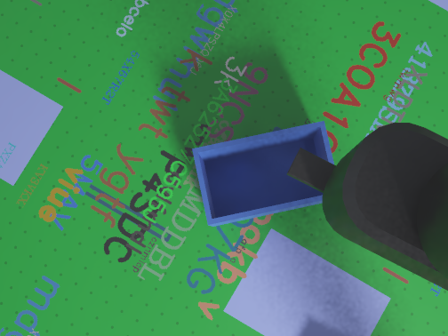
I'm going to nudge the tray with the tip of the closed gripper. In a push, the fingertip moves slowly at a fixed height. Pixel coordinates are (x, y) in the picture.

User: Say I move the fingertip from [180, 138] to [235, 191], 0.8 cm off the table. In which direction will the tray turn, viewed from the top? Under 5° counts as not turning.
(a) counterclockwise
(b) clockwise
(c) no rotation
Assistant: a
